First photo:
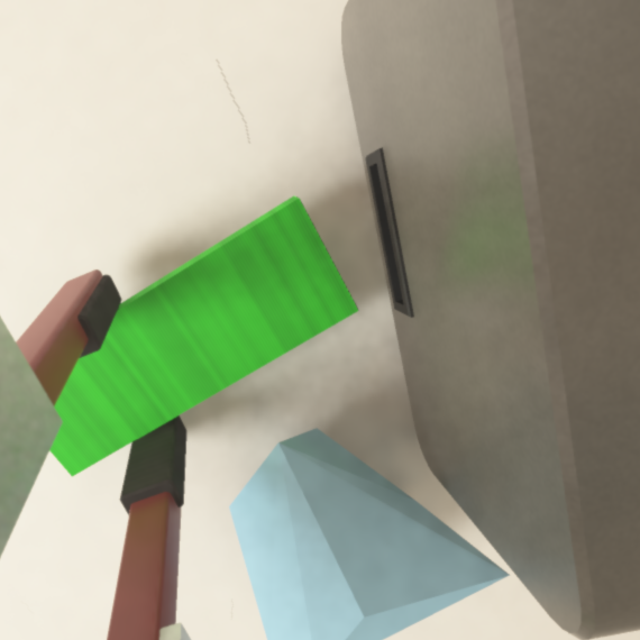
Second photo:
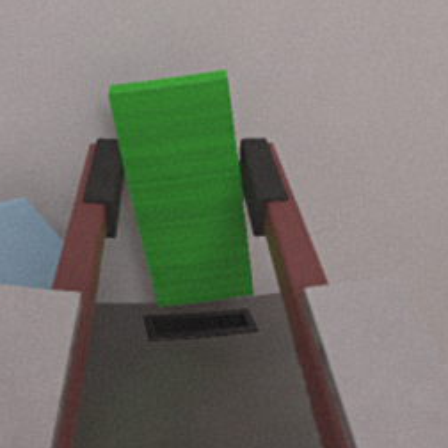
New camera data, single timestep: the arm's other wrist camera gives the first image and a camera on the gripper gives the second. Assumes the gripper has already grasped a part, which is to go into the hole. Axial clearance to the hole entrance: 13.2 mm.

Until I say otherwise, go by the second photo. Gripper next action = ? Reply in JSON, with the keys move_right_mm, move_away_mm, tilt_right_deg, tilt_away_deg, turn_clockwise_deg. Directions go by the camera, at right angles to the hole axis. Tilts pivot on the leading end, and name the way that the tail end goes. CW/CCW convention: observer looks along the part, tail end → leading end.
{"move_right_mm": 1.0, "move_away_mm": -0.3, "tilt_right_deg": 15, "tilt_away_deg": 8, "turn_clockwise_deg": -11}
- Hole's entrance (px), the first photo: (386, 235)
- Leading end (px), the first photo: (327, 254)
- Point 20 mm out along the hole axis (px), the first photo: (297, 258)
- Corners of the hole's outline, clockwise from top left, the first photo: (369, 166), (376, 162), (403, 305), (395, 301)
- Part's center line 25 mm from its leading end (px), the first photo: (232, 311)
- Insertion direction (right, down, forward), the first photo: [0.97, -0.24, -0.09]
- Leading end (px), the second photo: (205, 296)
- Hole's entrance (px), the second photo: (201, 323)
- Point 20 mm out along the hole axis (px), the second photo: (212, 283)
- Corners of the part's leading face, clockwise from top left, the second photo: (158, 295), (252, 283), (254, 294), (158, 307)
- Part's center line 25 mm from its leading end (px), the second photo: (196, 243)
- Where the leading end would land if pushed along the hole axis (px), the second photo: (198, 322)
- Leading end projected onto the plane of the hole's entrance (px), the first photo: (386, 239)
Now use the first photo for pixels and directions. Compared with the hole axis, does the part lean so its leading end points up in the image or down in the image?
Up
